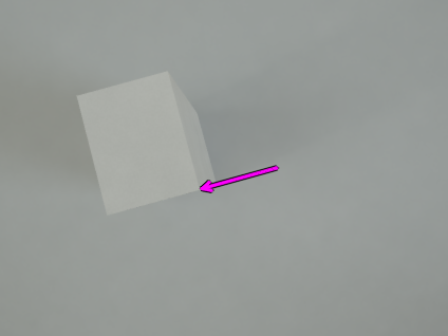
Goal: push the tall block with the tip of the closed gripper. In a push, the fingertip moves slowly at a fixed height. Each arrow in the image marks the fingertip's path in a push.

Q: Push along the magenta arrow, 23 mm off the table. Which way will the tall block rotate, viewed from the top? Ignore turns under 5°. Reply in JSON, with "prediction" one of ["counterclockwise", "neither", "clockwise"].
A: {"prediction": "clockwise"}
